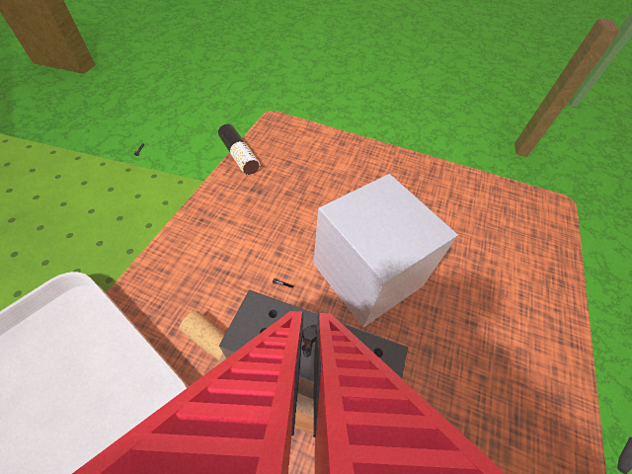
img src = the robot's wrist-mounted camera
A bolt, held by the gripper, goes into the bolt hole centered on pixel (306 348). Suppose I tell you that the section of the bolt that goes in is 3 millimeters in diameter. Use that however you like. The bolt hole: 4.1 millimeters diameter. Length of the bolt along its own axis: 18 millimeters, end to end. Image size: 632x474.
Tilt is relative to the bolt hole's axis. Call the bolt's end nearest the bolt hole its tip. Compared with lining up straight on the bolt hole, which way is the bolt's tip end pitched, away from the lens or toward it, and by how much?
Toward the lens, 4°
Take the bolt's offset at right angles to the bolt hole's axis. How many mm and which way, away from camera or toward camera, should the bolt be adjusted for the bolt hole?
7.7 mm away from the camera.
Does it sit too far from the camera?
No.
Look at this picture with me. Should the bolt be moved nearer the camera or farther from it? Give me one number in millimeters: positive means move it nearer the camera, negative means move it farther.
-7.7 mm
